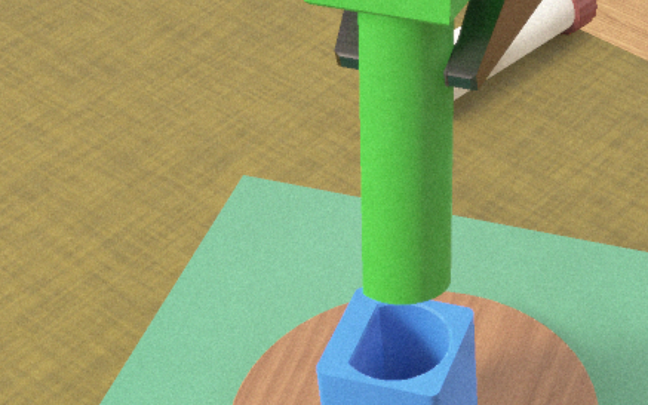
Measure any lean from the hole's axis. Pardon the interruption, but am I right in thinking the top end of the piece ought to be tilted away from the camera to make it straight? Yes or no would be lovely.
No
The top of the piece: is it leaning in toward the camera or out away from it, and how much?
Out away from the camera, 11.2 degrees
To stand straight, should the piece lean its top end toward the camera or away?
toward
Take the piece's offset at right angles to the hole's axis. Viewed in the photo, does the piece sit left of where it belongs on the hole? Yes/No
No
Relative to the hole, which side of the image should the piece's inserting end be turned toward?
Right
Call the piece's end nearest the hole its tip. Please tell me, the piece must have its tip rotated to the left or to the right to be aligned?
To the right.
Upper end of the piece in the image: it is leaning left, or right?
right
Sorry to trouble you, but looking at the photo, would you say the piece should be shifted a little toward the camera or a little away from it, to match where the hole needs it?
toward
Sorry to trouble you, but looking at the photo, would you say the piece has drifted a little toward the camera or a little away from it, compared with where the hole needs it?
away
